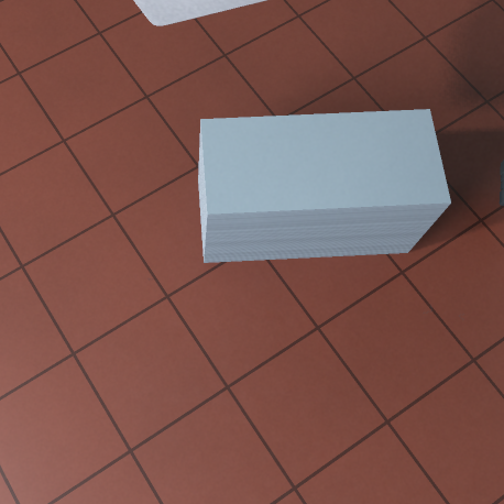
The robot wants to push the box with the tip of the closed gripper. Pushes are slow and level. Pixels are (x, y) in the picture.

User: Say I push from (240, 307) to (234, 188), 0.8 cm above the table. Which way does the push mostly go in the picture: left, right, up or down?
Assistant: up

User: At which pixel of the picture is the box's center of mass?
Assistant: (310, 190)

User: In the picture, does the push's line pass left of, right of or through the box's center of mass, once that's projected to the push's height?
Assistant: Left of it

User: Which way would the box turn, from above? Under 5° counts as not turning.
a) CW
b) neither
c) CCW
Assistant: a
